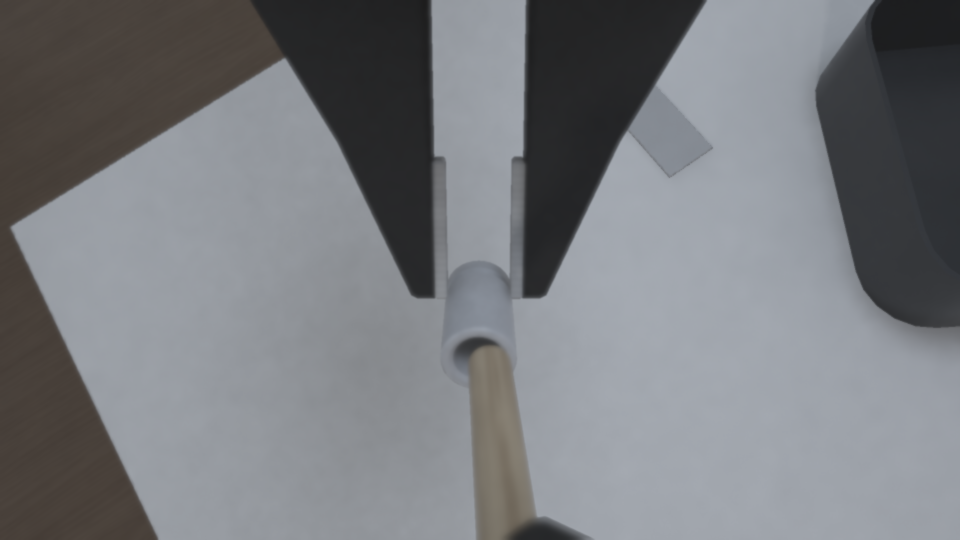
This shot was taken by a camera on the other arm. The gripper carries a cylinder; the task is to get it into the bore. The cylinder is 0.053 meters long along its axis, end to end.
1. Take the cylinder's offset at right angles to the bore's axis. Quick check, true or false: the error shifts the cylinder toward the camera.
True

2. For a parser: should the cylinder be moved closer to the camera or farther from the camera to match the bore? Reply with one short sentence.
It should be moved farther from the camera.

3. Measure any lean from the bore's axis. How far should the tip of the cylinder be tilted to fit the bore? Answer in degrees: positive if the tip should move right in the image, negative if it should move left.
+2°

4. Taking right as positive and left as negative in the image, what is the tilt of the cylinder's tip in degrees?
-2°

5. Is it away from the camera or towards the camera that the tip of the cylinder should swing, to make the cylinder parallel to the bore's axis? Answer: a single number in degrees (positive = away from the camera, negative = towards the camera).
-6

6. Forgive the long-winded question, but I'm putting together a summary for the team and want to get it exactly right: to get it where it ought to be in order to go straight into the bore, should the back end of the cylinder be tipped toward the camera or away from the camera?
Away

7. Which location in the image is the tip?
(489, 364)

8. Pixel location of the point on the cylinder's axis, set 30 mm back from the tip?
(506, 519)

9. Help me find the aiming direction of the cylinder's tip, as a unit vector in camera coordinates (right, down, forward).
[-0.04, -0.39, 0.92]

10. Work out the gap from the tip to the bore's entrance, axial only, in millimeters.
8.8 mm

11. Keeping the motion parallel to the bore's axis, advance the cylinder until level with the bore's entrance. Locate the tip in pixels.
(488, 329)

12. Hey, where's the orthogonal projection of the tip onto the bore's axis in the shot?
(478, 396)

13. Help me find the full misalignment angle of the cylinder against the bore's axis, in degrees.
7 deg
